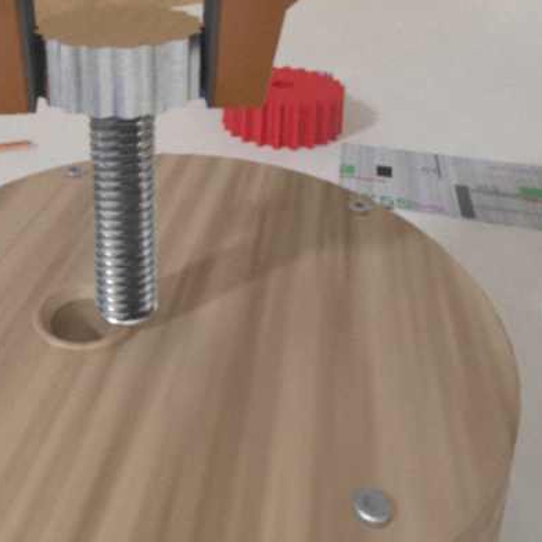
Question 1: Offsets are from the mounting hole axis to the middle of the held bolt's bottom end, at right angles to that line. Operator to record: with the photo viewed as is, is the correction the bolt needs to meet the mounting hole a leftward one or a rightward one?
Leftward
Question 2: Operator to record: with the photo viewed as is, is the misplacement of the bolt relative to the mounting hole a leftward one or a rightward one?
Rightward
